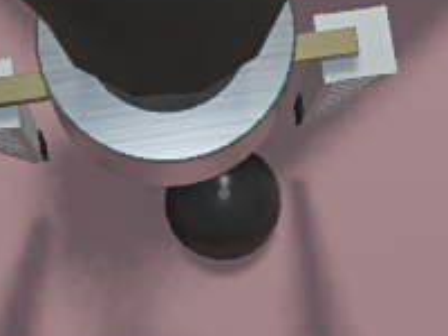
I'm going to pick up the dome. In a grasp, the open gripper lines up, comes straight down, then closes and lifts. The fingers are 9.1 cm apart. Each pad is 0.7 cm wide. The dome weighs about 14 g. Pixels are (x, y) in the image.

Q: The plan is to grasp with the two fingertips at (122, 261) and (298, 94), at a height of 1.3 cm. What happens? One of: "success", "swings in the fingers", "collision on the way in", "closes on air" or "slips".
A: slips
